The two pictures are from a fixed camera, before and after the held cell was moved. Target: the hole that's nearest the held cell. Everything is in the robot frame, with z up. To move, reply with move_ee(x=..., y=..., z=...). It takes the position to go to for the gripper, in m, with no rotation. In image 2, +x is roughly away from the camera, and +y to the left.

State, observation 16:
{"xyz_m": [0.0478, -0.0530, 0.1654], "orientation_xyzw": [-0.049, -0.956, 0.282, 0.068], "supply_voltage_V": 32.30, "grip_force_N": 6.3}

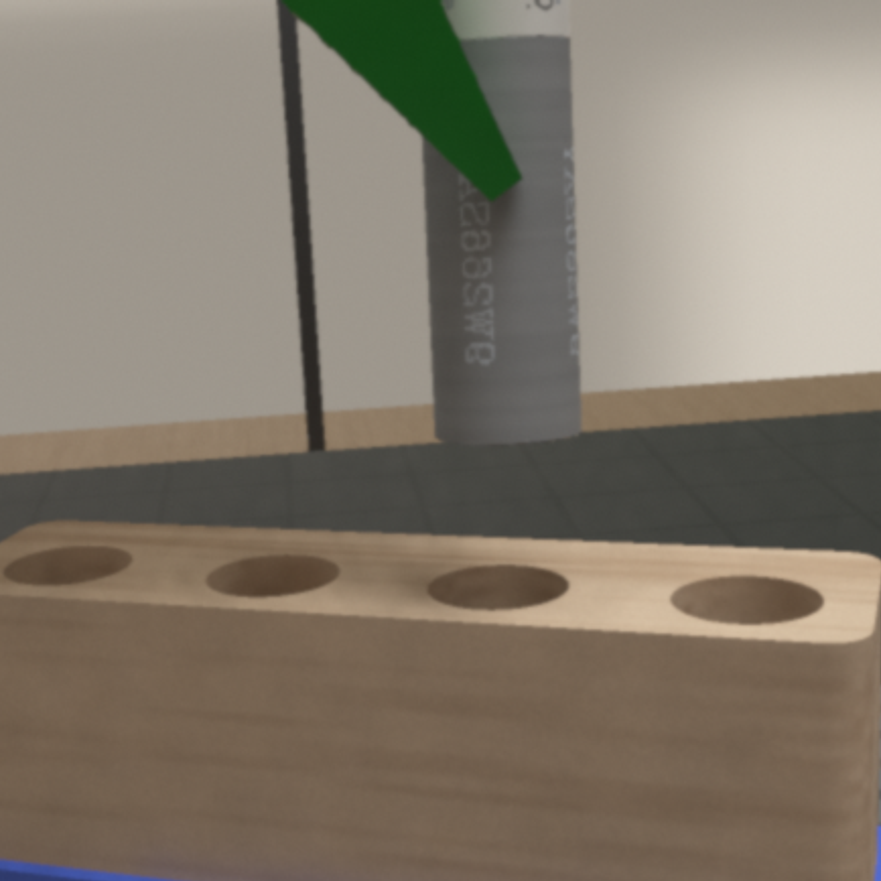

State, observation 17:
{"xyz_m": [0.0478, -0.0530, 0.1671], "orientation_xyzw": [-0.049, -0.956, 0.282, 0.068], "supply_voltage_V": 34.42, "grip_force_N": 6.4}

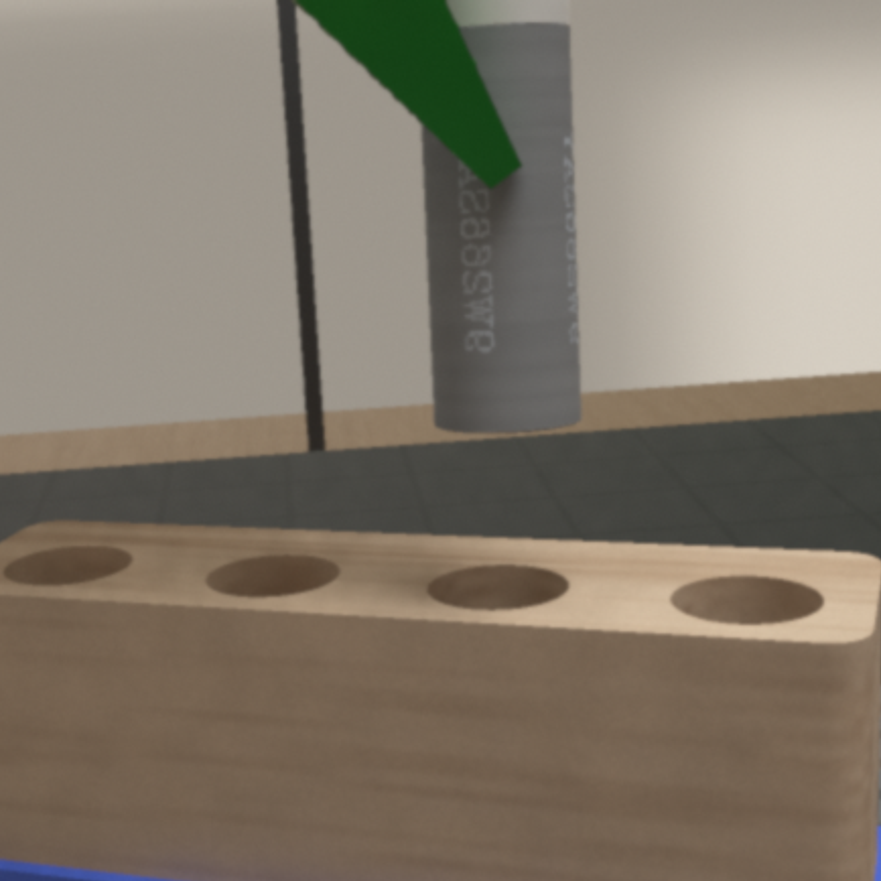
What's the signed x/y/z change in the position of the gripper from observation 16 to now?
[0.0000, 0.0000, 0.0017]
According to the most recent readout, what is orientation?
[-0.049, -0.956, 0.282, 0.068]
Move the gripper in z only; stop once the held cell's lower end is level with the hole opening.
move_ee(x=0.0478, y=-0.0530, z=0.1405)
